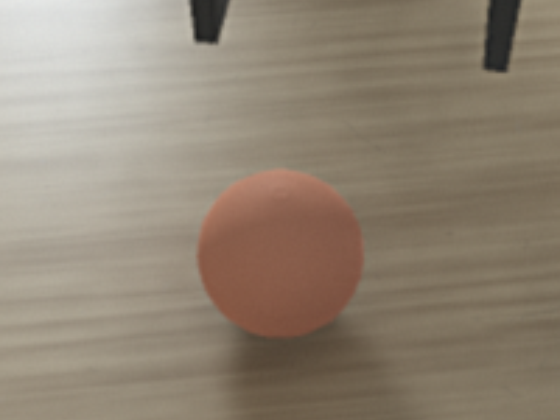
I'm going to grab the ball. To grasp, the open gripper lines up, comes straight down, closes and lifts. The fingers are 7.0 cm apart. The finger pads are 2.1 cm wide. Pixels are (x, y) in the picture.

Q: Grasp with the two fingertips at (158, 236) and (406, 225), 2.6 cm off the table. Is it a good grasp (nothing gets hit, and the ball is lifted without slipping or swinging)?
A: Yes
